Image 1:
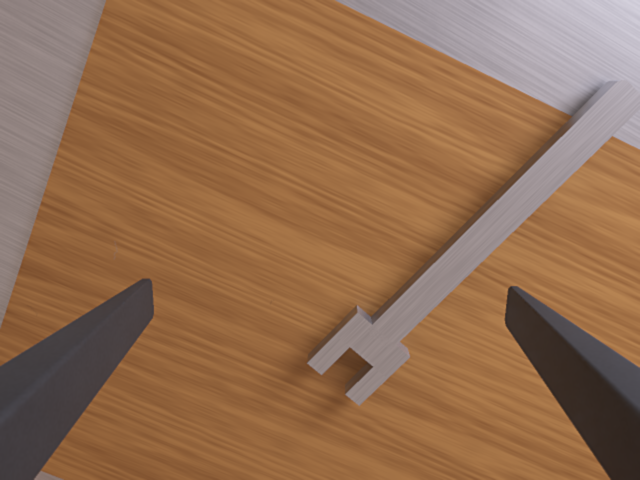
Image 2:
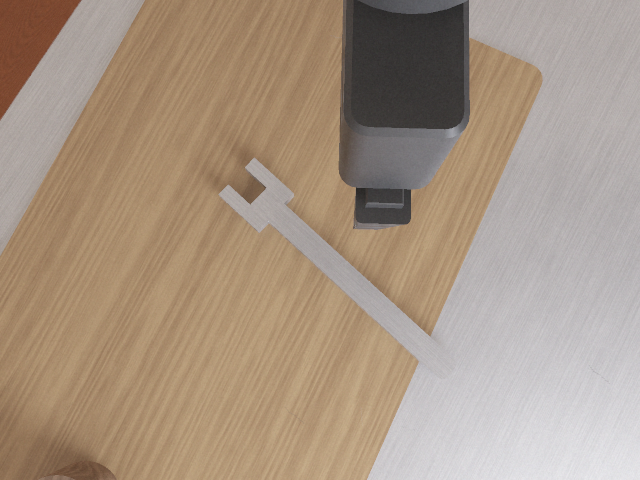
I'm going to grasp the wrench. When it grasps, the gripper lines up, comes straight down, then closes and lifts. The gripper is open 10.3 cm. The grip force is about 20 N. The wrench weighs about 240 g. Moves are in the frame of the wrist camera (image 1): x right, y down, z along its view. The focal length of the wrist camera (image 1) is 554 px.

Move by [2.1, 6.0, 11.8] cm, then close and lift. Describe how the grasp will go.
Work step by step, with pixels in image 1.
Open fingertips: [265, 391] and [469, 396]
Their height above the table: 0.2 cm
Way in: clear.
The fingers overlap it by 0.7 cm from their tips.
Width at the pads: 1.3 cm
Once gripped, the pads press on it about 20° from head-on.
Weight: about 240 g
Center of mass: [456, 259], 8.3 cm horizontally from the middle of where it's gripped
That's more twist than the pads can resist.
Answer: It swings in the fingers, since they grip too far from its center of mass.
